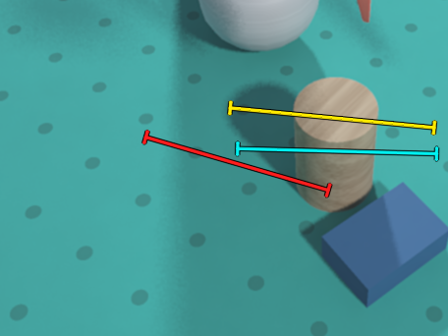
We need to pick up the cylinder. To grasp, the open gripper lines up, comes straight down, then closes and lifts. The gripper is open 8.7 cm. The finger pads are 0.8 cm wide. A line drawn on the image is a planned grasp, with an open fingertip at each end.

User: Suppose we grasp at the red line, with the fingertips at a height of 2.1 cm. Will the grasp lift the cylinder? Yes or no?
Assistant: No
